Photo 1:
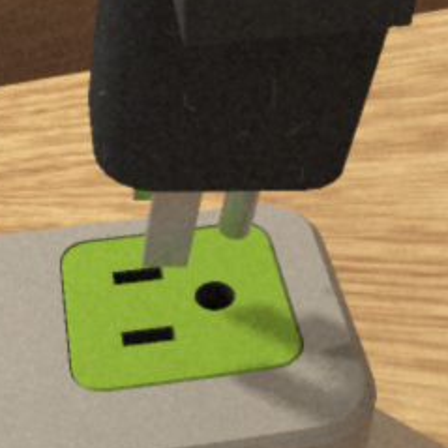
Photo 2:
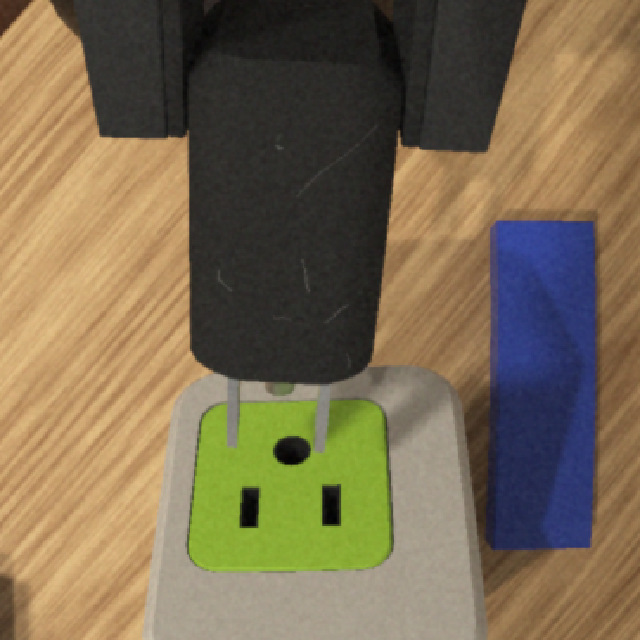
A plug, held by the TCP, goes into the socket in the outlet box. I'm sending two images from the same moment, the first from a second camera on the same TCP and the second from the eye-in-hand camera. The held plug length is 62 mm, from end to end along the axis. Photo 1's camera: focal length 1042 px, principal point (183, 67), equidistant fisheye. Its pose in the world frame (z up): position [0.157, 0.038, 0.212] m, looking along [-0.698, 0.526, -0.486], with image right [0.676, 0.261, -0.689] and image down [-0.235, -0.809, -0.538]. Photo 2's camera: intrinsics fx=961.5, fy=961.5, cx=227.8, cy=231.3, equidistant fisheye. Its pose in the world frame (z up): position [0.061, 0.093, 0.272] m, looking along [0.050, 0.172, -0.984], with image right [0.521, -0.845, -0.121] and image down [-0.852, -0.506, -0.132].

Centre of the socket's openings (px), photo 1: (176, 300)
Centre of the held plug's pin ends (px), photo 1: (193, 230)
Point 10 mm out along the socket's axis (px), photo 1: (174, 253)
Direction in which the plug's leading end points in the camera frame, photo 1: [-0.13, 0.77, 0.62]
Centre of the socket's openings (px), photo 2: (291, 479)
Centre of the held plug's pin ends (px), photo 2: (277, 413)
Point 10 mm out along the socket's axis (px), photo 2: (287, 441)
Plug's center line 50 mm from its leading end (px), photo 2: (294, 109)
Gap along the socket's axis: 12.9 mm
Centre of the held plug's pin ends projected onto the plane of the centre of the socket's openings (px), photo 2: (283, 464)
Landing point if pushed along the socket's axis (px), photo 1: (195, 291)

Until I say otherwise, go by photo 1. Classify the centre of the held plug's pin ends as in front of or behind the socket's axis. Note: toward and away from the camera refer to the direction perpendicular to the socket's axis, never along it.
Behind

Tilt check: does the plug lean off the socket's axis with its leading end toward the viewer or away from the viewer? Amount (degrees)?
Away, 5.3°

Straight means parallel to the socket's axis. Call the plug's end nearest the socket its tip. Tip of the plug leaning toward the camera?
No
